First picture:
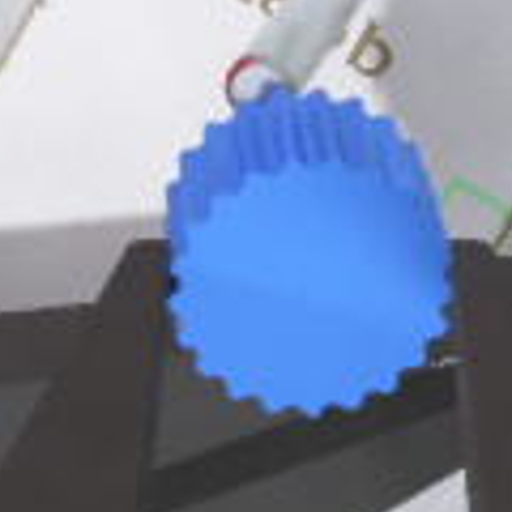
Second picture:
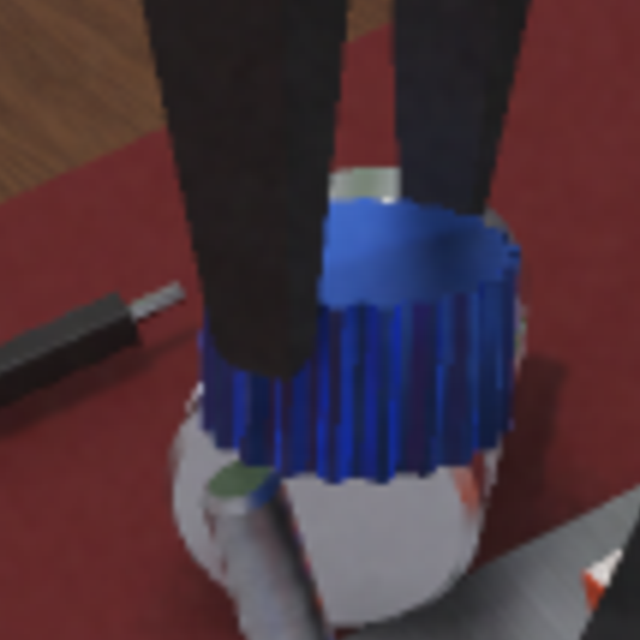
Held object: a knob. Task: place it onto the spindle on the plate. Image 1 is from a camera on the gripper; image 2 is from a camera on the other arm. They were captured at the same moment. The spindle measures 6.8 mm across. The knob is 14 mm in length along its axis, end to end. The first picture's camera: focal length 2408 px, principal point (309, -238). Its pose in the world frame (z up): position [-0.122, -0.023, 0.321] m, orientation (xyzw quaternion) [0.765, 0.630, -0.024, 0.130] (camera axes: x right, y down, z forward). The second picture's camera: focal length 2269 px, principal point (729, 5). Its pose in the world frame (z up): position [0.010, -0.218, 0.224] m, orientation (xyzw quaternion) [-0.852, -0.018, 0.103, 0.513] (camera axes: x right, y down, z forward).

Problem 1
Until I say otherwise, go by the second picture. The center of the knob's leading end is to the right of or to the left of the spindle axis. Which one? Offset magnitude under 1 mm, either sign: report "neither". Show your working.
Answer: Leading end at (357, 414), spindle at (238, 478)
Gap along the axis ≈ 4.0 mm
Pushed straight on, it lands at (369, 454)
Its miss has a component of 132.6 px right
Scale that way ≈ 12.85 px/mm
Offset = 132.6 / 12.85 = 10.3 mm
Answer: Right
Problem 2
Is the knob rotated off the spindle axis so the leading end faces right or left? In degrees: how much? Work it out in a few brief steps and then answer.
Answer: Leading end at (357, 414)
10 mm back along its center line: (361, 296)
If it were straight, that would be at (328, 311)
The difference has a component of 37.4 px right
At about 13.11 px/mm, that's 37.4 / 13.11 = 2.9 mm
Its back end leans asin(2.9 / 10) = 17° that way, so its leading end points left
Answer: Left, 17°
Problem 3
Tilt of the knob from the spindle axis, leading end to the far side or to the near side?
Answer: Near side
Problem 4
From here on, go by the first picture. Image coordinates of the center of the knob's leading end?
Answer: (298, 210)
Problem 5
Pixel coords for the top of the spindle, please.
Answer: (258, 91)
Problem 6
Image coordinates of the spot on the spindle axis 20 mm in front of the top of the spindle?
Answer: (205, 163)
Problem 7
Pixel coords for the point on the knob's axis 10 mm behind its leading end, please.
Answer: (308, 265)
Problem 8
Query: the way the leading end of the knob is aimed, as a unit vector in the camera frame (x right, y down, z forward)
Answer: [-0.09, -0.30, 0.95]
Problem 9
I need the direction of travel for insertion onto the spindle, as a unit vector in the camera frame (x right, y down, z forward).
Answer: [0.20, -0.17, 0.97]
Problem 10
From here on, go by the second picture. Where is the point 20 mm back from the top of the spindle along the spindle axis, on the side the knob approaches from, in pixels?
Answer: (171, 272)
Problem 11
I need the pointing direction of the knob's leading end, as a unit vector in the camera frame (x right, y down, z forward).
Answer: [-0.07, 0.97, 0.24]
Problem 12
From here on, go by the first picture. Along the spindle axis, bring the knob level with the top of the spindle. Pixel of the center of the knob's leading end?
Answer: (307, 195)
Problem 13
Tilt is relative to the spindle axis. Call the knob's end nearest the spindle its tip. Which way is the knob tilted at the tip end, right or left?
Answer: Left
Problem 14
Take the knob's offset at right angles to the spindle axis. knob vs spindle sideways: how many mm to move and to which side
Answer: 4.6 mm, left
